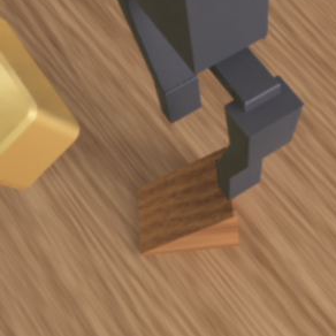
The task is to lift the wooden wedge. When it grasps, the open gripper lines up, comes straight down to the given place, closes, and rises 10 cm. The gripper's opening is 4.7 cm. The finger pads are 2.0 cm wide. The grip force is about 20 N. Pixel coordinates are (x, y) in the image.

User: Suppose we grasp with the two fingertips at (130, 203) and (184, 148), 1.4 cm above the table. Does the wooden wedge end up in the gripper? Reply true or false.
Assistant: false
